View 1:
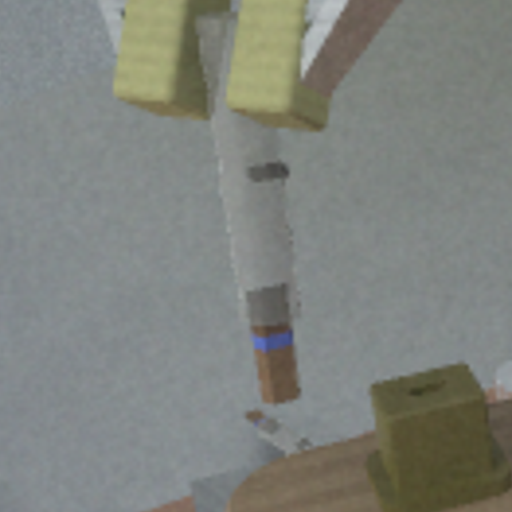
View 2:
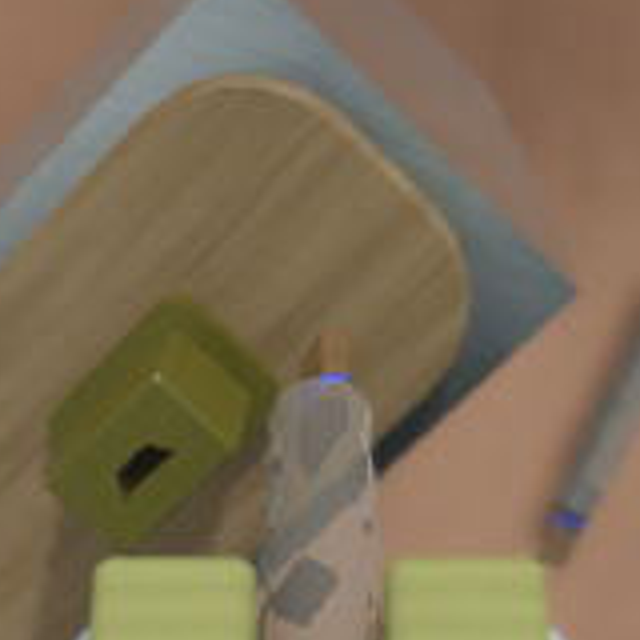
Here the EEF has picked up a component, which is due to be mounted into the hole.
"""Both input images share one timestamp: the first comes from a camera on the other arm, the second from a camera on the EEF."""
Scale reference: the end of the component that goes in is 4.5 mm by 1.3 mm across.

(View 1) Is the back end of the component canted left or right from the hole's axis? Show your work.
Tip at (284, 400)
30 mm back along its center line: (245, 125)
If it were straight, that would be at (222, 141)
The difference has a component of 22.9 px right
At about 10.55 px/mm, that's 22.9 / 10.55 = 2.2 mm
Its back end leans asin(2.2 / 30) = 4° that way, so its tip points left
Final answer: right

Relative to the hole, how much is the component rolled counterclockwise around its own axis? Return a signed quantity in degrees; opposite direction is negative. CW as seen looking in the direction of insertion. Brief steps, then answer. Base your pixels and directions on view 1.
Across its tip, its midline runs from (265, 404) to (302, 395)
Matched to the hole, that would run from (264, 403) to (303, 397)
So it's rolled about 13° counterclockwise
Final answer: +13

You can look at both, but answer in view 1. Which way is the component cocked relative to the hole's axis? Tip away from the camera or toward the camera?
toward
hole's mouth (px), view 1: (426, 388)
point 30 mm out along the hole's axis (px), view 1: (388, 135)
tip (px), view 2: (319, 347)
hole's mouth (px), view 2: (140, 469)
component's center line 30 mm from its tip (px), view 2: (319, 626)
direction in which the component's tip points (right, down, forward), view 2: [0.00, -0.49, 0.87]
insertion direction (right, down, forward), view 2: [0.04, -0.34, 0.94]
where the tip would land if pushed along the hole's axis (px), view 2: (320, 341)
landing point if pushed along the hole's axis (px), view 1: (286, 410)

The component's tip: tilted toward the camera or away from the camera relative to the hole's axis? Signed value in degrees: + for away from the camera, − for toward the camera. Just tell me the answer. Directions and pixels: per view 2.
-9

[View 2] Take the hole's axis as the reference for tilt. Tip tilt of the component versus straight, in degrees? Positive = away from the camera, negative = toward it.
-9°
